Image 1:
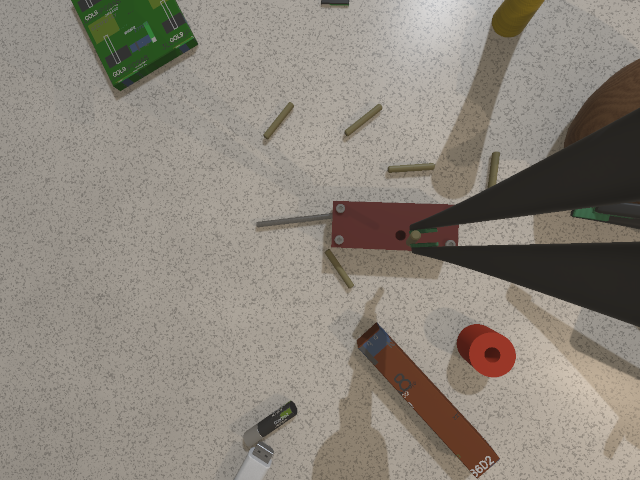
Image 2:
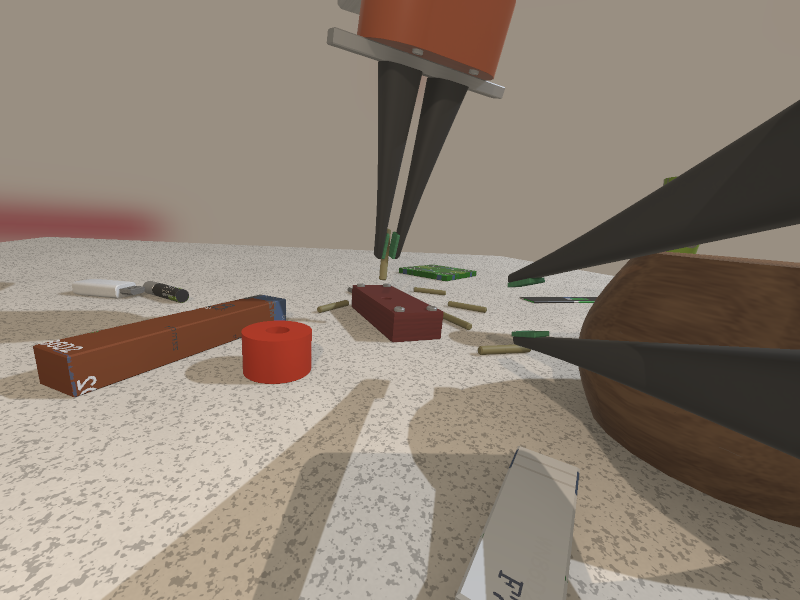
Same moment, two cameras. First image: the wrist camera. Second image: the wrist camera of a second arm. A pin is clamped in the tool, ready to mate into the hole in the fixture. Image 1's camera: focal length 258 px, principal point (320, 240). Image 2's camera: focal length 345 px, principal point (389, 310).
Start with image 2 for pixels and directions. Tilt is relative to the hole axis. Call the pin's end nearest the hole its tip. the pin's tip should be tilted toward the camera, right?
no

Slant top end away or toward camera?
toward

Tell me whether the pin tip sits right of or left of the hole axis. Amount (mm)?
Left, 3.4 mm

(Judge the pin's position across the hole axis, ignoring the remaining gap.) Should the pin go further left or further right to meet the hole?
right

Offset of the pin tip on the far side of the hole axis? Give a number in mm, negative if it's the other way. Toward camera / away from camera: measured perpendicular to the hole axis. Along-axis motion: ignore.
-4.7

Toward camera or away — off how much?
4.7 mm toward the camera.
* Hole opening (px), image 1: (400, 235)
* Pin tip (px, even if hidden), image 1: (409, 242)
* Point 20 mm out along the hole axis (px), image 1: (408, 234)
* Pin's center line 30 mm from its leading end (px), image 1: (415, 236)
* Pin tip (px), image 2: (382, 280)
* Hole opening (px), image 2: (386, 298)
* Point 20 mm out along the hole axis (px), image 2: (388, 269)
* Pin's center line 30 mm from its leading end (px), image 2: (386, 235)
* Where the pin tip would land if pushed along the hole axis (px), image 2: (381, 299)
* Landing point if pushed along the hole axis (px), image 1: (404, 242)

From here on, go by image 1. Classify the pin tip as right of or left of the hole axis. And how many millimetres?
Right, 2.8 mm

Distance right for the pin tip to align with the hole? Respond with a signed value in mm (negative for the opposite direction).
-2.8
